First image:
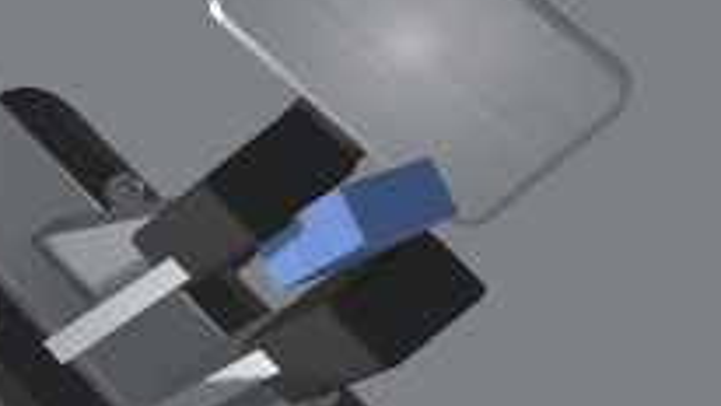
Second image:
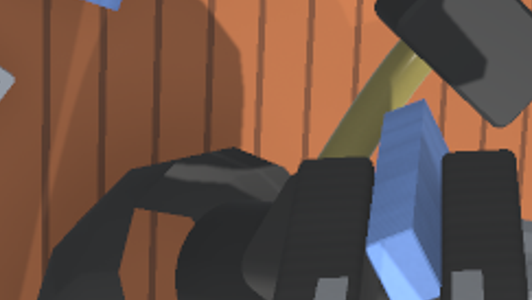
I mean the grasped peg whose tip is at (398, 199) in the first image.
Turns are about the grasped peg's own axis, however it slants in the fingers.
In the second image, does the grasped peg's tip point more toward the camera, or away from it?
Away
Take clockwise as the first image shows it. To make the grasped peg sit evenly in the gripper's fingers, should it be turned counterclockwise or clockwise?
Counterclockwise
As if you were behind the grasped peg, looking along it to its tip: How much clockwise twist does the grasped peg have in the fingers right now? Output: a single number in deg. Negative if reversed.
-20
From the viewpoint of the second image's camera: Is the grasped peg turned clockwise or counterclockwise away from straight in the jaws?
Counterclockwise
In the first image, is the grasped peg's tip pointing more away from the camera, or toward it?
Toward
